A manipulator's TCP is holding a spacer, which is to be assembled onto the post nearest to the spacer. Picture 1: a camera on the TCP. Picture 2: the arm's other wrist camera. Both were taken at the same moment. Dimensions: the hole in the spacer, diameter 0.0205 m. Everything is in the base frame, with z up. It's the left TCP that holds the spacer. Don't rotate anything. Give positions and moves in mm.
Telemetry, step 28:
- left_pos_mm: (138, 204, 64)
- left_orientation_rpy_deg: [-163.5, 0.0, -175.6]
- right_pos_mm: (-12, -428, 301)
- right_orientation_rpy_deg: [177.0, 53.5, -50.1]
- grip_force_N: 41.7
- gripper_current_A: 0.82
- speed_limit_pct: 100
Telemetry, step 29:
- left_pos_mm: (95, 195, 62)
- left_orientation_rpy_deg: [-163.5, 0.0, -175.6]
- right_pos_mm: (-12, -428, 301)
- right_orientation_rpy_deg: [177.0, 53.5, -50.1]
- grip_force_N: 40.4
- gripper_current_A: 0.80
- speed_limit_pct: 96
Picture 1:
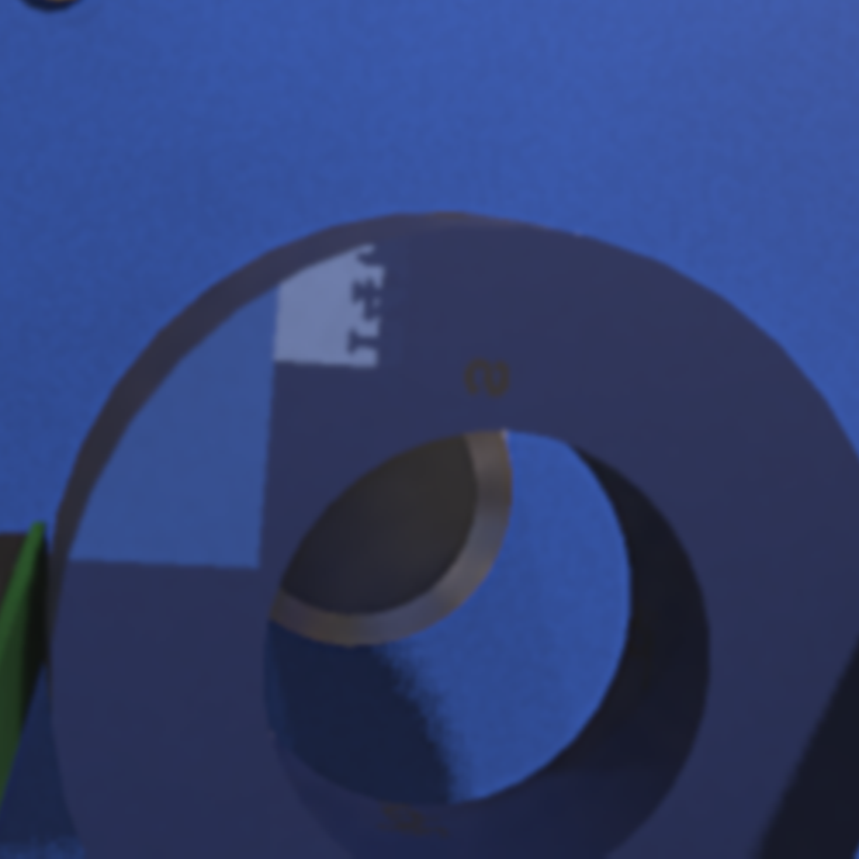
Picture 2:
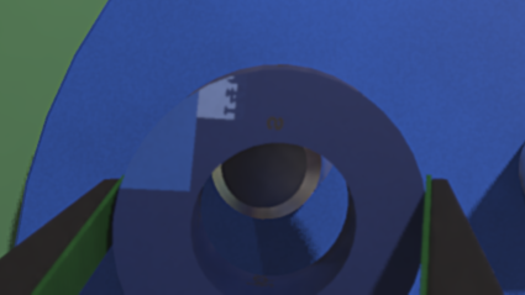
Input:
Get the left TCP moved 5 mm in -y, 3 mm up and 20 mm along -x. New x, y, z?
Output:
(75, 190, 65)

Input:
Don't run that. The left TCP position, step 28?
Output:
(138, 204, 64)

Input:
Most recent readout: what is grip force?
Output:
40.4 N
